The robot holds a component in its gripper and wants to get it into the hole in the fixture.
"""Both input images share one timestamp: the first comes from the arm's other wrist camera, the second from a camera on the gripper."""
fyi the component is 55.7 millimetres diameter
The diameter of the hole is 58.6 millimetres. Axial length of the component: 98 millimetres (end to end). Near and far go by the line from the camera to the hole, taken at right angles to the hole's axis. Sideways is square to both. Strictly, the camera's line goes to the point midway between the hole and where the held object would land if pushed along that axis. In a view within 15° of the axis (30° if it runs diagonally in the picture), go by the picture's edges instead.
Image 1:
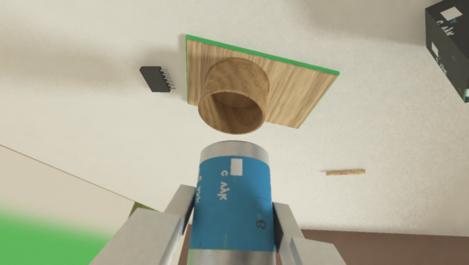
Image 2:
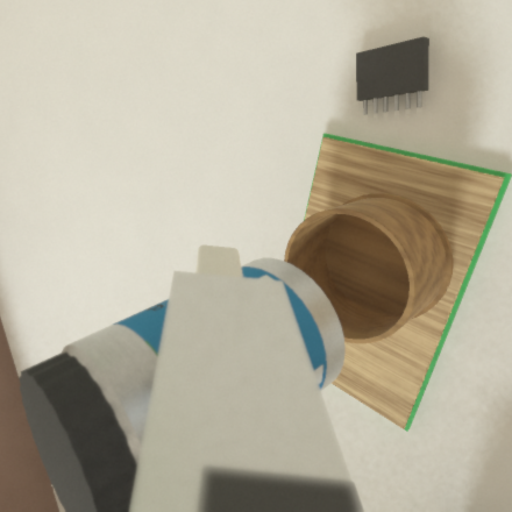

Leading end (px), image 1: (234,155)
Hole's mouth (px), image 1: (231,115)
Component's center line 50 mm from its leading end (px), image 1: (232,220)
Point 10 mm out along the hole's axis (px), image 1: (229,123)
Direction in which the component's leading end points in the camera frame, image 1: [0.03, -0.86, 0.50]
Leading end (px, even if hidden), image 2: (286,321)
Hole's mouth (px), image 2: (341,277)
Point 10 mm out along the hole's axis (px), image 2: (330,282)
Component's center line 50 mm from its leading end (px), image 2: (190,379)
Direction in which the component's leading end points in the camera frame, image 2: [0.78, -0.28, 0.57]
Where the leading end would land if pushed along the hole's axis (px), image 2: (335,294)
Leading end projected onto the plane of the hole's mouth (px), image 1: (240,118)
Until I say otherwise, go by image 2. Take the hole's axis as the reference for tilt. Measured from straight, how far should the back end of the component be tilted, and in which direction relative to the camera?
8°, toward the camera
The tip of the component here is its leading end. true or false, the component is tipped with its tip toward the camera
true
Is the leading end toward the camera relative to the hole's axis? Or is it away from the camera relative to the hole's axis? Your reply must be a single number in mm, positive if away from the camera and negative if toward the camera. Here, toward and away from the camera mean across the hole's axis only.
+7.7
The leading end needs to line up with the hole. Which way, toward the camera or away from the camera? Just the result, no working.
Toward
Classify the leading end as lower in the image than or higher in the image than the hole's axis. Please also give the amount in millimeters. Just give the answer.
Lower, 5.4 mm
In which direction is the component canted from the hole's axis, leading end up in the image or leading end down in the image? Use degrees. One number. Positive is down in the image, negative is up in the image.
-2
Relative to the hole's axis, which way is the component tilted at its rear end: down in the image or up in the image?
Down
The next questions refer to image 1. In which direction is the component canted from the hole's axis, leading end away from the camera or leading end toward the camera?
Toward
